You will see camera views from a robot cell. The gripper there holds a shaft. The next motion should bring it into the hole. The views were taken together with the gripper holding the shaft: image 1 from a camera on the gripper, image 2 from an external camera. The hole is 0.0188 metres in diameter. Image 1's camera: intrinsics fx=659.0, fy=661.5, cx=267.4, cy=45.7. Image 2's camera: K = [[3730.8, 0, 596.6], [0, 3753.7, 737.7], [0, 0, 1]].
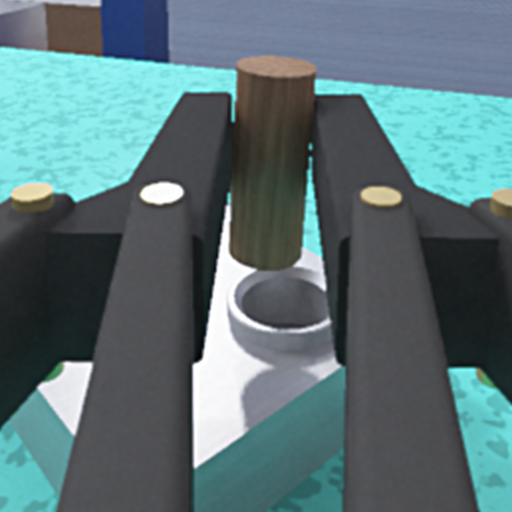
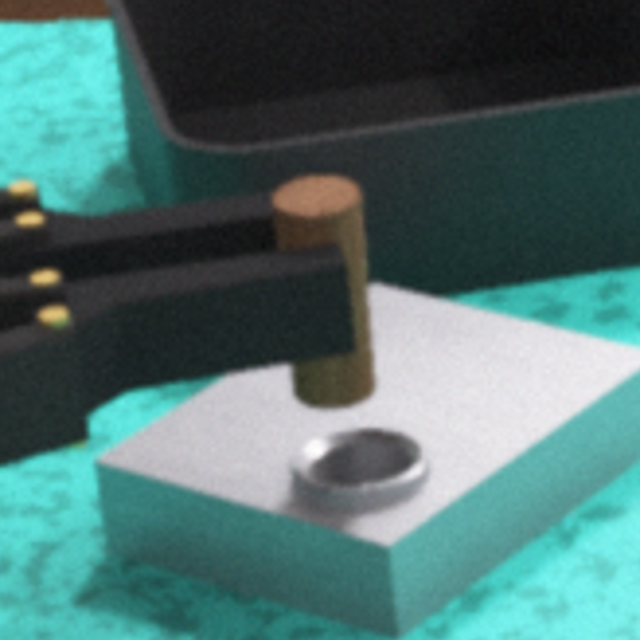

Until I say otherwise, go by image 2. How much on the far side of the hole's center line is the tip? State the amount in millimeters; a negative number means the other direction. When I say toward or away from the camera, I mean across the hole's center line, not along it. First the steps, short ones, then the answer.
Image 2: tip at (334, 389), hole at (359, 457)
Image 1: tip at (265, 250), hole at (286, 295)
Let g be the gap along the axis, d the offset away from image 2's camera, and s the offset to the right in image 2
s ≈ -3.2 mm
In image 2 it looks 12.3 mm out along the axis: 0.89 g + 0.45 d = 12.3
In image 1 it looks -4.4 mm across the axis (right is positive): -1.0 d + 0.09 s = -4.4
Solving: g = 11.7 mm, d = 4.1 mm
So: 4.1
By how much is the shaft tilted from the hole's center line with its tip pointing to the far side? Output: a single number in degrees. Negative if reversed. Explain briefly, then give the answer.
Tip at (334, 389)
30 mm back along its center line: (320, 236)
If it were straight, that would be at (318, 233)
The difference has a component of 3.4 px to the near side
At about 2.35 px/mm, that's 3.4 / 2.35 = 1.4 mm
Its top leans asin(1.4 / 30) = 3° that way, so its tip points to the far side
So: 3
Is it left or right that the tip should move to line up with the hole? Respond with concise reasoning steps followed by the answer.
Tip at (334, 389), hole at (359, 457)
Gap along the axis ≈ 11.7 mm
Pushed straight in, it lands at (341, 448)
Its miss has a component of 17.9 px left
Scale that way ≈ 5.6 px/mm
Offset = 17.9 / 5.6 = 3.2 mm
So: Right
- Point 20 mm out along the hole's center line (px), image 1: (288, 205)
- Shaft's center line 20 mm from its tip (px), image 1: (271, 155)
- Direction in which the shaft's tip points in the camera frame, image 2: [0.04, 0.82, 0.56]
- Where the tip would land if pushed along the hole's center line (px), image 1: (264, 302)
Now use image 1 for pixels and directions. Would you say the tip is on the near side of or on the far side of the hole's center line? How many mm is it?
2.7 mm to the near side
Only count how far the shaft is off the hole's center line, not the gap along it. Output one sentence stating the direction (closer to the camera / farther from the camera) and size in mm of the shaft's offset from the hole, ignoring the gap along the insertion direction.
The shaft is 2.7 mm closer to the camera.
